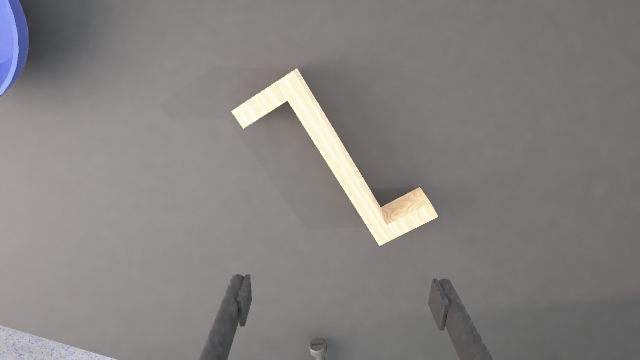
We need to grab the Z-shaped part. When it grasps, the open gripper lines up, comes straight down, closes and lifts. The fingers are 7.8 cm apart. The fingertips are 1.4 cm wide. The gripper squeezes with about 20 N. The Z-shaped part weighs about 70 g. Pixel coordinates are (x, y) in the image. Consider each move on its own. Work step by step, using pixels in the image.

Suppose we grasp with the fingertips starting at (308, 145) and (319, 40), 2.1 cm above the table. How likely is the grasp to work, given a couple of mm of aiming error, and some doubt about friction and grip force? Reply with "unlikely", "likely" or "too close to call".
Way in: clear.
The fingers overlap it by 1.3 cm from their tips.
Width at the pads: 4.4 cm
Once gripped, the pads press on it head-on.
Weight: about 70 g
Center of mass: (339, 160), 4.5 cm horizontally from the middle of where it's gripped
The pads can hold that.
Answer: likely

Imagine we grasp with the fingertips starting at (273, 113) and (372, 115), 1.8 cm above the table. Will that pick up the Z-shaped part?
Way in: a finger hits the Z-shaped part at (269, 111).
Answer: No

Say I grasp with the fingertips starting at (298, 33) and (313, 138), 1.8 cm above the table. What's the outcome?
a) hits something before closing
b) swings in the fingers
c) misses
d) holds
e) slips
Way in: a finger hits the Z-shaped part at (321, 144).
Answer: a
